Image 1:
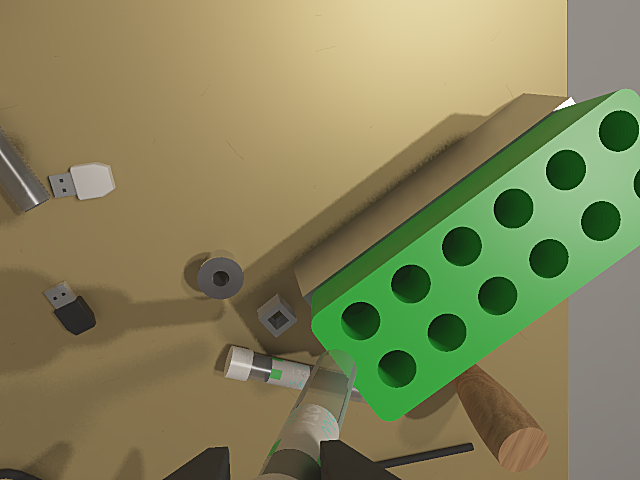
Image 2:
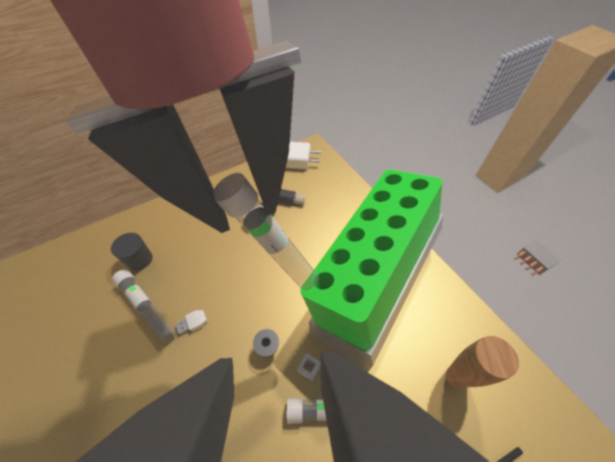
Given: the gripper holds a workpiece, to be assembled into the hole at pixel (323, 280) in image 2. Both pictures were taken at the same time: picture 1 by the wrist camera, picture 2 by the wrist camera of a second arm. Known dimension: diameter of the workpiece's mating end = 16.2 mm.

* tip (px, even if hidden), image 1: [336, 368]
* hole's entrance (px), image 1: [360, 321]
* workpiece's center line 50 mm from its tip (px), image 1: [312, 429]
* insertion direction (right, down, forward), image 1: [-0.02, -0.11, 0.99]
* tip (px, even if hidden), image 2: [308, 280]
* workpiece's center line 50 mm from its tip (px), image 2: [276, 243]
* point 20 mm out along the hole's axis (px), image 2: [318, 266]
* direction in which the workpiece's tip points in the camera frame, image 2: [0.40, 0.58, 0.71]
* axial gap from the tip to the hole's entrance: 25 mm
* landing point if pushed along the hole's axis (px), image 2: [315, 297]
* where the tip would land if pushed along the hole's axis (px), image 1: [334, 348]

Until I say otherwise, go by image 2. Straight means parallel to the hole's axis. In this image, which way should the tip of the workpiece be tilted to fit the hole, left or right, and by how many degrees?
Left, 11 degrees

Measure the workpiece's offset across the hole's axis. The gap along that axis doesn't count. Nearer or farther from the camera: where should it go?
farther

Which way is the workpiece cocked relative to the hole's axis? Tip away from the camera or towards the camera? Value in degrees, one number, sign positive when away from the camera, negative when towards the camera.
1
